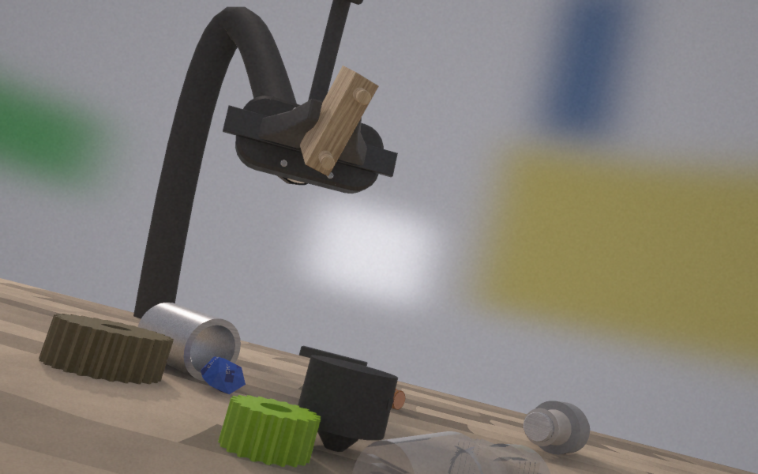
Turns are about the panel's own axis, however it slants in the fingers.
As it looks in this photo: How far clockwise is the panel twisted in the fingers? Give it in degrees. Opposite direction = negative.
13.3
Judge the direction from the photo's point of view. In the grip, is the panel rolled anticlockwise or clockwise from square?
clockwise
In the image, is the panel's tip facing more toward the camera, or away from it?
toward
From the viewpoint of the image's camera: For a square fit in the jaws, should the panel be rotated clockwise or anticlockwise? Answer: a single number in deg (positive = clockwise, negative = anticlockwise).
-13.3
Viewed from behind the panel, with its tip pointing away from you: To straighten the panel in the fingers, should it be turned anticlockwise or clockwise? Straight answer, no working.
clockwise
